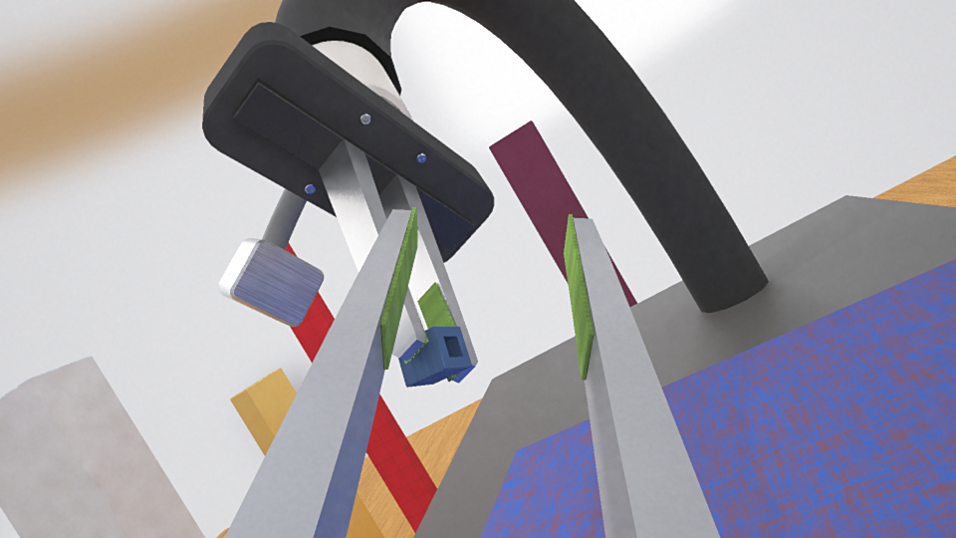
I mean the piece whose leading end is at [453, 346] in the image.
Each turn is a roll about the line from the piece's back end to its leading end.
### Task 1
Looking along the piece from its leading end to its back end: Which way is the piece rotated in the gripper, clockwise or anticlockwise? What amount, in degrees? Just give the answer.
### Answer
23 degrees anticlockwise

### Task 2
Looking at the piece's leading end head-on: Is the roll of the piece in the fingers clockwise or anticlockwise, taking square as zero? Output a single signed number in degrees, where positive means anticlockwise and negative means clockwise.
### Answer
23
